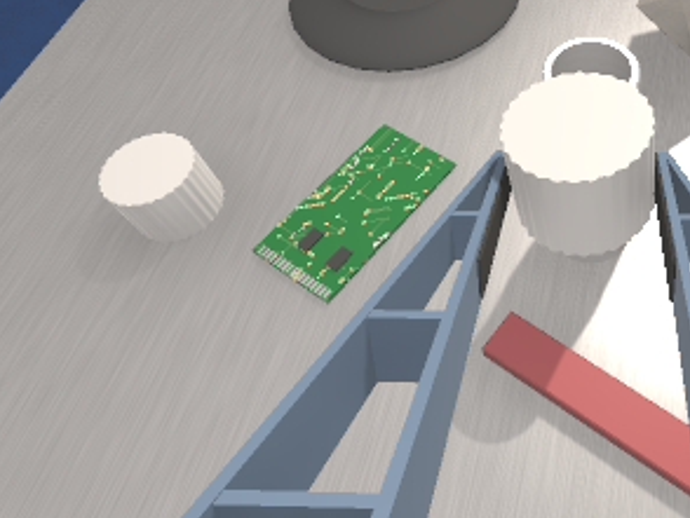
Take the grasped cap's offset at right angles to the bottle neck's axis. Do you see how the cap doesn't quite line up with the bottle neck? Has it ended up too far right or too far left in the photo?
It's ended up too far left.
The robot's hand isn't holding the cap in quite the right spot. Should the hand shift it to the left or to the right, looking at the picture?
It should shift it to the right.
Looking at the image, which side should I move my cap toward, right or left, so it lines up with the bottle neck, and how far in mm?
Right, 1.4 mm
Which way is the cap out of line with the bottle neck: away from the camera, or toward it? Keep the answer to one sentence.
It is out of line toward the camera.
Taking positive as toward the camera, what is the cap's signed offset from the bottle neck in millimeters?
+44.5 mm
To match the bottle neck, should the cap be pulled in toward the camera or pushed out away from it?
Pushed out
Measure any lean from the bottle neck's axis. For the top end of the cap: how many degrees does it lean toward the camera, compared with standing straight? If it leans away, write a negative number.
-6°
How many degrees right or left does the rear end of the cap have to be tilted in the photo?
4° right.
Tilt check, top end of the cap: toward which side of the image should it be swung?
Right
